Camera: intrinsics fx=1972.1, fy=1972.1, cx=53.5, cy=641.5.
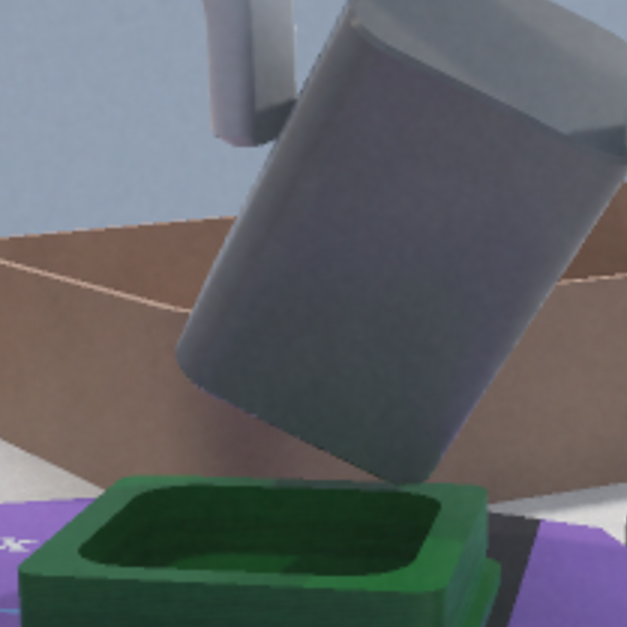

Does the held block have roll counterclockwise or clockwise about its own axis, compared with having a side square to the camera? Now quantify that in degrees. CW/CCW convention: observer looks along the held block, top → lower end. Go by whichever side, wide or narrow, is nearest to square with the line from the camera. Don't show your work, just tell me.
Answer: counterclockwise, 6 degrees
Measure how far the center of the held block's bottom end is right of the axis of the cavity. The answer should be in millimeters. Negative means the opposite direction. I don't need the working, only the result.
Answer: 7.4
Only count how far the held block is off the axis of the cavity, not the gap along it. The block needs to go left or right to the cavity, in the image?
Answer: Left
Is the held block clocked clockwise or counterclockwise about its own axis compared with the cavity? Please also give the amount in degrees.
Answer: counterclockwise, 6 degrees
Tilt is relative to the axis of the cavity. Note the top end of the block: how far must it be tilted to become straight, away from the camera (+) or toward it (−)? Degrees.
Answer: 24°
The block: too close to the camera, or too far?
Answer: Too far
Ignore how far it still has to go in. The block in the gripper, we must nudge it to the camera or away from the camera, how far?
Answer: To the camera, 31.1 mm.
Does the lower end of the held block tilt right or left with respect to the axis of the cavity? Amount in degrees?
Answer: left, 26 degrees
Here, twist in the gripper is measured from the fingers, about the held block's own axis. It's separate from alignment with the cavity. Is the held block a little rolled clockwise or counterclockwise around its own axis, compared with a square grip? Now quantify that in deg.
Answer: counterclockwise, 21 degrees
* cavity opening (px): (264, 526)
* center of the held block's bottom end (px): (317, 367)
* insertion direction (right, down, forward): [0.04, 0.95, 0.31]
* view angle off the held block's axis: 60 degrees
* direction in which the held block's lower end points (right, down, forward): [-0.35, 0.67, 0.65]
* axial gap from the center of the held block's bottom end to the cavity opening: 15.5 mm
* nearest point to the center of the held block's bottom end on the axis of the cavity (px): (263, 412)
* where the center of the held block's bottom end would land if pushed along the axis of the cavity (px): (317, 471)
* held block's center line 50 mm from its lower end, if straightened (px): (316, 7)
